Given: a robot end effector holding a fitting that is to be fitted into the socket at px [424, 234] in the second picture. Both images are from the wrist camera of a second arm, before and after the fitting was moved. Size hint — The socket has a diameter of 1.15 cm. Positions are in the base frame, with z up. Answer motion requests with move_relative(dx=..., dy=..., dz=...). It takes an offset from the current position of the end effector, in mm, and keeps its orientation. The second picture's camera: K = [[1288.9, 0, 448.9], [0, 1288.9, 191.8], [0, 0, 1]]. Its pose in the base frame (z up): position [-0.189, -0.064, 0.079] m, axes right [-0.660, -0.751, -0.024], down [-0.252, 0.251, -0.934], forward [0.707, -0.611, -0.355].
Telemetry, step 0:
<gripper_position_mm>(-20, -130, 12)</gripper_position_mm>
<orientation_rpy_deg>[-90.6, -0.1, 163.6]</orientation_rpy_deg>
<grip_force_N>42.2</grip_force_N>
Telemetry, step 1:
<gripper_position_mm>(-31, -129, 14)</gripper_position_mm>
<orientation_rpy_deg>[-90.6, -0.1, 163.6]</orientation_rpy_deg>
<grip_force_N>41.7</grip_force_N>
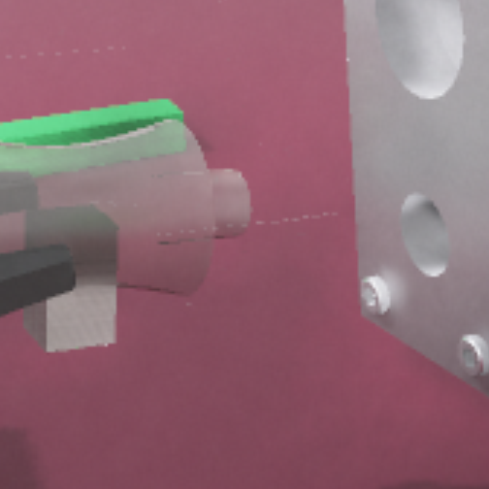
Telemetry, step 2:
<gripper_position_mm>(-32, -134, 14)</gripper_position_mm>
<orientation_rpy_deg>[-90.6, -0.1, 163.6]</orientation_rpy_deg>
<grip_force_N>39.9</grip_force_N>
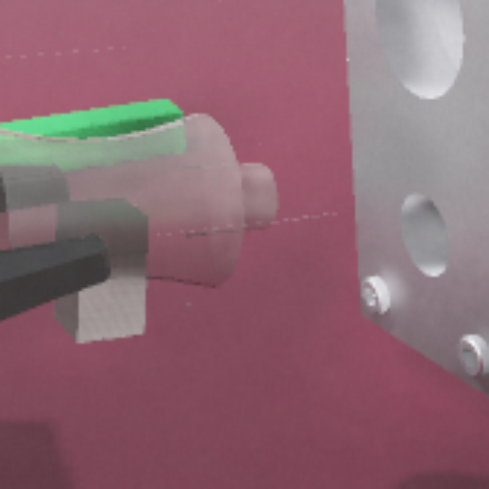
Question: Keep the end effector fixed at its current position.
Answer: move_relative(dx=0, dy=0, dz=0)

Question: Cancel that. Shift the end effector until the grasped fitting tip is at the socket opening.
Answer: move_relative(dx=-32, dy=-5, dz=2)

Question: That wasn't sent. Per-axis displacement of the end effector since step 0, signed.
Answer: (-12, -4, 2)
